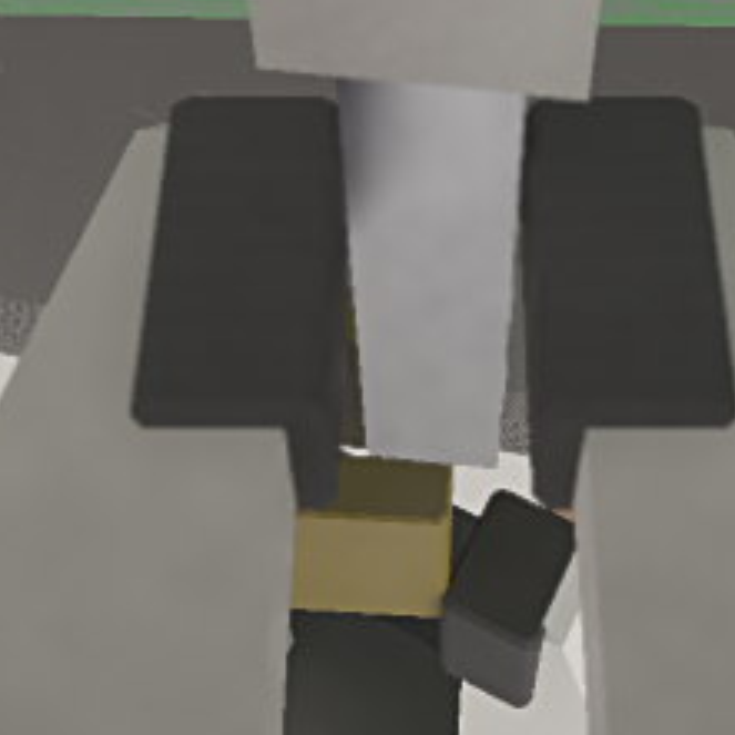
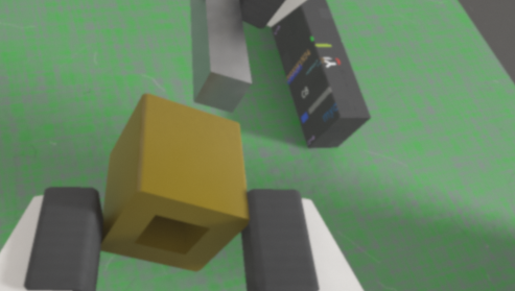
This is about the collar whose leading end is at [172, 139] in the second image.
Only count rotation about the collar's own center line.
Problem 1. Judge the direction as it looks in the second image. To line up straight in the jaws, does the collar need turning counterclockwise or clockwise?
counterclockwise
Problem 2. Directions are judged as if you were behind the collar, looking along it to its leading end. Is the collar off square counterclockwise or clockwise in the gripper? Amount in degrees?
23.6 deg clockwise
